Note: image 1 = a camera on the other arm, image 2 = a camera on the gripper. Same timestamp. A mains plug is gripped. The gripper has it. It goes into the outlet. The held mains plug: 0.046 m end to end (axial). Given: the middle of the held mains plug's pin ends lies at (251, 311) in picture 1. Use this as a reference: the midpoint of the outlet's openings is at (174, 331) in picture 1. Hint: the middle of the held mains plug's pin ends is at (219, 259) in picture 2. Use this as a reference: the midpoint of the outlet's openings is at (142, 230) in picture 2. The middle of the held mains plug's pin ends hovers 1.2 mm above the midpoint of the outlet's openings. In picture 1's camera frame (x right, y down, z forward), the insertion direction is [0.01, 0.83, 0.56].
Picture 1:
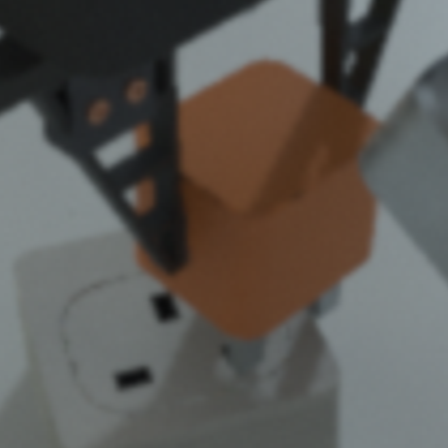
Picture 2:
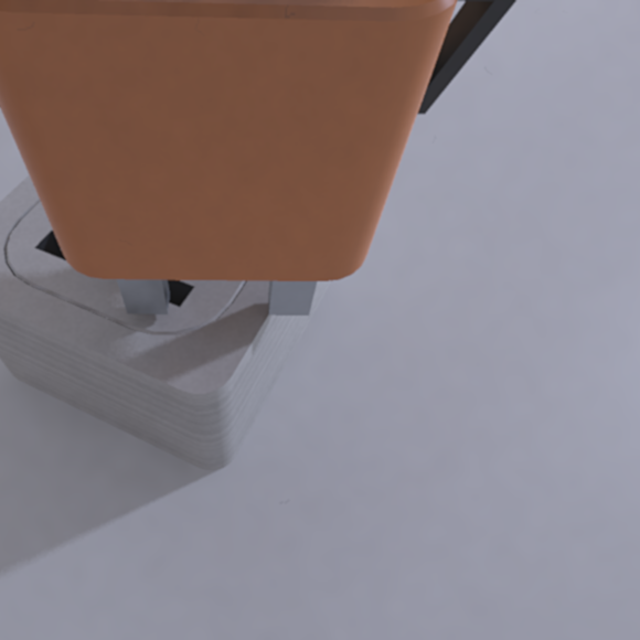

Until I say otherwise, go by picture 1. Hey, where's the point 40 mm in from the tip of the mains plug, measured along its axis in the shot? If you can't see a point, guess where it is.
(260, 157)
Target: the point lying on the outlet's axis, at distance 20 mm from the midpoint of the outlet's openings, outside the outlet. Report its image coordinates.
(169, 256)
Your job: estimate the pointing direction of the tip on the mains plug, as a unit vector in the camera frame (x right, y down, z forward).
[-0.06, 0.82, 0.57]
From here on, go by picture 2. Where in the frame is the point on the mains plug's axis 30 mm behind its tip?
(214, 82)
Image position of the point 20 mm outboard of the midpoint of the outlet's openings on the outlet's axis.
(118, 123)
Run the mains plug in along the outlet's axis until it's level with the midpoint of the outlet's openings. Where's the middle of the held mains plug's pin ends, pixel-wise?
(220, 264)
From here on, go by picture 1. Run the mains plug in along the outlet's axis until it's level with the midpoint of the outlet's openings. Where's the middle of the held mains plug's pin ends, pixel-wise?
(251, 315)
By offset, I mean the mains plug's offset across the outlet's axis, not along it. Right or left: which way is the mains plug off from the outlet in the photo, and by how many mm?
Right, 16 mm
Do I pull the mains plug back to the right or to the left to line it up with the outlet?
left
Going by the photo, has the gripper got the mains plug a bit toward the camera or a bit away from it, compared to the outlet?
A bit away from the camera, 3 mm.
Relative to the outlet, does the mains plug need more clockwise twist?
Yes.
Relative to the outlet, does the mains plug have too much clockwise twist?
No.
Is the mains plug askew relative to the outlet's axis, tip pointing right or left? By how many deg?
left, 4°
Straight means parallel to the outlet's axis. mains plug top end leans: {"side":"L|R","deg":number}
{"side":"R","deg":4}
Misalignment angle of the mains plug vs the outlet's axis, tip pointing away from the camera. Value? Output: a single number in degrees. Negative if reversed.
+2
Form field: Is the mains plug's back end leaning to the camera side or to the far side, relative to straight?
The back end leans 2° to the camera side.
